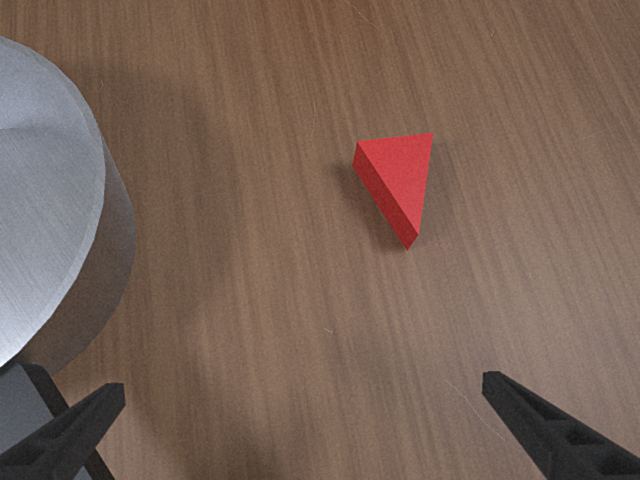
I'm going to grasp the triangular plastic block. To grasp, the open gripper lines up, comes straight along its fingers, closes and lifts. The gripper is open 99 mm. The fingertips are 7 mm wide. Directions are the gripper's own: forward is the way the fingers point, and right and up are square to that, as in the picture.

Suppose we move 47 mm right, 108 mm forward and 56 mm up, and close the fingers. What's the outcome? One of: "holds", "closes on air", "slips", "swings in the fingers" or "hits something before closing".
holds

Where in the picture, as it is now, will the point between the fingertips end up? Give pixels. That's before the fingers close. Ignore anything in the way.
(395, 170)

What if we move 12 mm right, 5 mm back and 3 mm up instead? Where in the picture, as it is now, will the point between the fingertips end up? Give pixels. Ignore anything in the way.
(350, 386)

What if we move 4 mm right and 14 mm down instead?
(321, 434)

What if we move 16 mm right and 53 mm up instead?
(362, 194)

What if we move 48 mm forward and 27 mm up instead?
(303, 254)
